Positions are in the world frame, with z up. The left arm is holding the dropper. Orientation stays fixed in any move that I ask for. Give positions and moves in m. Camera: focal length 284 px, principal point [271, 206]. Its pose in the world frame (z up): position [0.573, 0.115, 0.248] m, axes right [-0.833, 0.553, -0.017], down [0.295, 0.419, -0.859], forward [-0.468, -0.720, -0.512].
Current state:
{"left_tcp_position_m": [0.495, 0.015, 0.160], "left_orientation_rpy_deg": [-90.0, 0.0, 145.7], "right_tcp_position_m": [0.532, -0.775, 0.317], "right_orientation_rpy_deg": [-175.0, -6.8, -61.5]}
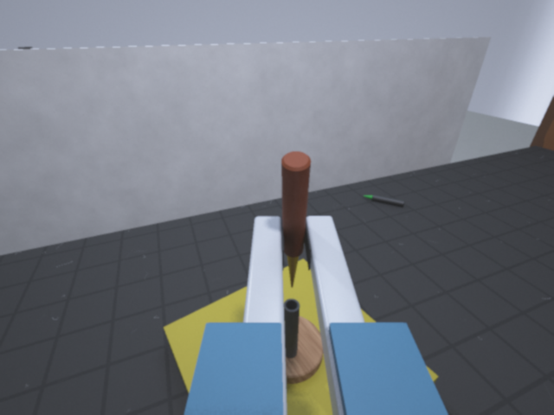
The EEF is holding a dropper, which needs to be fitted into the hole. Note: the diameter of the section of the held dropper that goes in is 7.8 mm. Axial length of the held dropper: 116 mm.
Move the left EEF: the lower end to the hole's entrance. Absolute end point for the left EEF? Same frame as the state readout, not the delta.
[0.500, 0.022, 0.152]
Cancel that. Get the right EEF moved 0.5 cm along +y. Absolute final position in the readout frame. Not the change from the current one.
[0.532, -0.770, 0.317]
